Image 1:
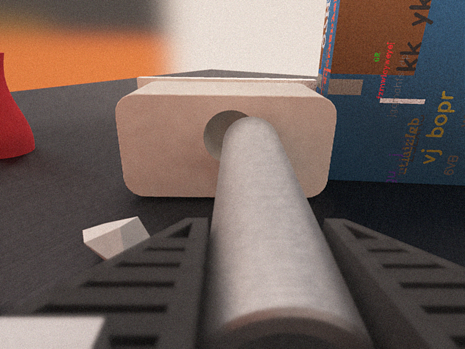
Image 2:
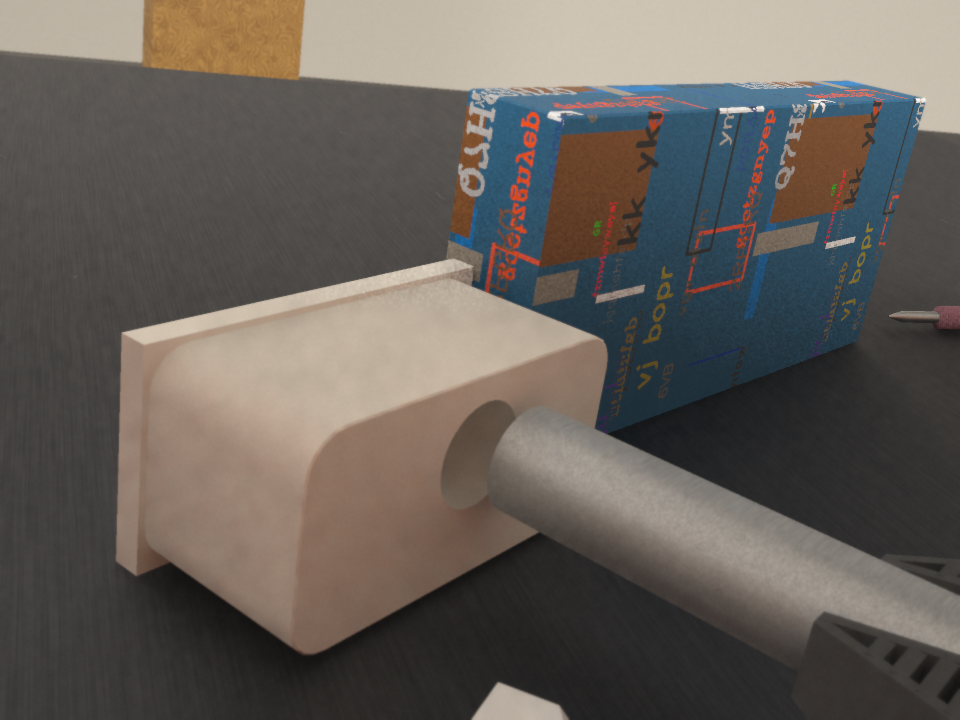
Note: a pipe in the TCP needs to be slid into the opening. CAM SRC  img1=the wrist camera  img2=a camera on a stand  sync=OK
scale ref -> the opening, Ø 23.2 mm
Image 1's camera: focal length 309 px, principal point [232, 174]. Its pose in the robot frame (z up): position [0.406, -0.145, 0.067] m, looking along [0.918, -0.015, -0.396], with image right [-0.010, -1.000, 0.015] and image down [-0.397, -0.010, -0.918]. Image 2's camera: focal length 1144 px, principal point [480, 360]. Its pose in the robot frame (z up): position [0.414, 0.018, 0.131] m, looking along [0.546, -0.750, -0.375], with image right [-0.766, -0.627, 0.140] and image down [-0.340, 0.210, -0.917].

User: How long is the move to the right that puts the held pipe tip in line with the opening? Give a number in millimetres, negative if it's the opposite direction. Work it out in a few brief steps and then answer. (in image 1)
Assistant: Tip at [250, 144], opening at [231, 137]
Gap along the axis ≈ 5.2 mm
Pushed straight in, it lands at [249, 140]
Its miss has a component of 18.5 px to the right
Scale that way ≈ 2.39 px/mm
Offset = 18.5 / 2.39 = 7.7 mm
Final answer: -7.7

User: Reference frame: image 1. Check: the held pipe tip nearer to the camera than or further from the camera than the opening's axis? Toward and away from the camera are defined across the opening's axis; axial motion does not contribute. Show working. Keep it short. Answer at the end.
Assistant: Image 1: tip at [250, 144], opening at [231, 137]
Image 2: tip at [524, 458], opening at [479, 455]
Let g be the gap along the axis, d the offset away from image 1's camera, and s the offset to the right in image 1
s ≈ 7.7 mm
In image 1 it looks 2.8 mm out along the axis: 0.29 g + 0.95 d - 0.1 s = 2.8
In image 2 it looks 8.2 mm out along the axis: 0.86 g + 0.33 d + 0.4 s = 8.2
Solving: g = 5.1 mm, d = 2.2 mm
Final answer: further

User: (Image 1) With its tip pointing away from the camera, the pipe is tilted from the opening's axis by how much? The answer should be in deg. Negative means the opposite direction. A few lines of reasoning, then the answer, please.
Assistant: If it were straight, the pipe would be seen about 18° from end-on
It's seen about 18° from end-on
Its tail end leans 18 - 18 = 0°
Final answer: 0
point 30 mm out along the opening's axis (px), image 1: [231, 164]
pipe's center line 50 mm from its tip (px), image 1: [259, 203]
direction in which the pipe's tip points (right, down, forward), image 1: [0.01, -0.39, 0.92]
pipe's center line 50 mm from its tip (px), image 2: [746, 569]
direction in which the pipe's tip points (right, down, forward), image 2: [-0.75, -0.34, 0.56]
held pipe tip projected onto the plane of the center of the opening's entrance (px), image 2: [503, 449]

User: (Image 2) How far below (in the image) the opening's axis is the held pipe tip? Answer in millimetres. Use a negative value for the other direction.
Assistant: -3.2

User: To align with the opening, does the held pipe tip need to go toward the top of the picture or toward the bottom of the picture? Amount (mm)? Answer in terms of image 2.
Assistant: down, 3.2 mm
